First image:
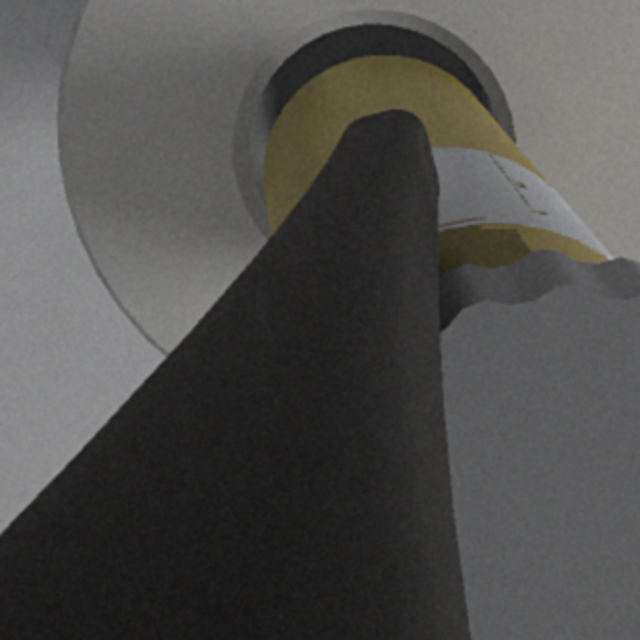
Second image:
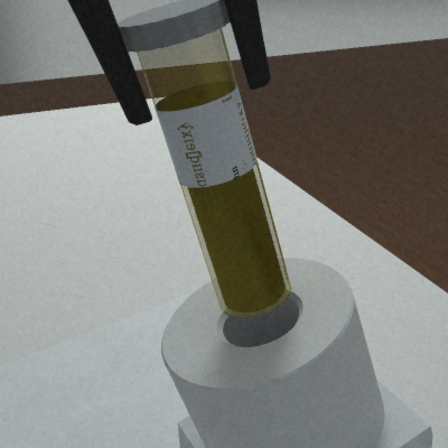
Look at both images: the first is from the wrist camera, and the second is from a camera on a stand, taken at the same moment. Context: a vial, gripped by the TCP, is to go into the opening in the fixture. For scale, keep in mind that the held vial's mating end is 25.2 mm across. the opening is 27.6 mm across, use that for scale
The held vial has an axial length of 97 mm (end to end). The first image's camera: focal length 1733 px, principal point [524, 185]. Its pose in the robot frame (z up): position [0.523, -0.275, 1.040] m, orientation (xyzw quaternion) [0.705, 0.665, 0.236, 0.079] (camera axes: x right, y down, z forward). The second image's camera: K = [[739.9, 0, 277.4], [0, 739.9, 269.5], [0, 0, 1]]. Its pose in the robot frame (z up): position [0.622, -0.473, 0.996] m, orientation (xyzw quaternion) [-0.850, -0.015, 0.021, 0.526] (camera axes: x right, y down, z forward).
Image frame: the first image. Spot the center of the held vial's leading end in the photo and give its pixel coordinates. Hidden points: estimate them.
[382, 171]
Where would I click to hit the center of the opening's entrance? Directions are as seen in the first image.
[374, 150]
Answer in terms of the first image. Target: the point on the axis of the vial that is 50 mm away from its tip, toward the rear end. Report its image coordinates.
[446, 310]
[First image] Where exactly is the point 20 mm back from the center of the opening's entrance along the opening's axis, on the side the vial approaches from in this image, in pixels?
[372, 188]
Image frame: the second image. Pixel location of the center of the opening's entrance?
[259, 316]
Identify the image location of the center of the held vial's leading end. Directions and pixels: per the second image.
[256, 298]
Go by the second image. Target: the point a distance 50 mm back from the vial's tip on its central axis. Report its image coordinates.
[216, 163]
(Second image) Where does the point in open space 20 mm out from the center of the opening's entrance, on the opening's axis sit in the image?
[242, 270]
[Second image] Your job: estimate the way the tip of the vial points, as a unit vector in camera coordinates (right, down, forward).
[0.24, 0.85, 0.46]
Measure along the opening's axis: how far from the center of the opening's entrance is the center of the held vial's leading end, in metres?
0.007 m
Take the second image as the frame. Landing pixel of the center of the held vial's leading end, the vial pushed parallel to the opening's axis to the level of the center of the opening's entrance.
[262, 314]
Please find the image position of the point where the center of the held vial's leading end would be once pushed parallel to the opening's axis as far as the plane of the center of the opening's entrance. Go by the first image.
[383, 158]
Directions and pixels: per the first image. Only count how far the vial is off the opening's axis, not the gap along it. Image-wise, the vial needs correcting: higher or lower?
Higher
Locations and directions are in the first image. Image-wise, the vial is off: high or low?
Low
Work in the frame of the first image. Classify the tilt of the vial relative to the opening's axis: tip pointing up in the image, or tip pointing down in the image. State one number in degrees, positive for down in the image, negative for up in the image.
-2
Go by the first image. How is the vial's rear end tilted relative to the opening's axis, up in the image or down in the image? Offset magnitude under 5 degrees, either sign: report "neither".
neither
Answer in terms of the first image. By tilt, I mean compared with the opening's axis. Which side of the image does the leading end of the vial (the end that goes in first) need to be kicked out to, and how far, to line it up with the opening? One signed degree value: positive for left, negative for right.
-6°
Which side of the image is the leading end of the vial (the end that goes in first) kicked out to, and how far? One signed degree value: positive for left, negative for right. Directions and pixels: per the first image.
6°
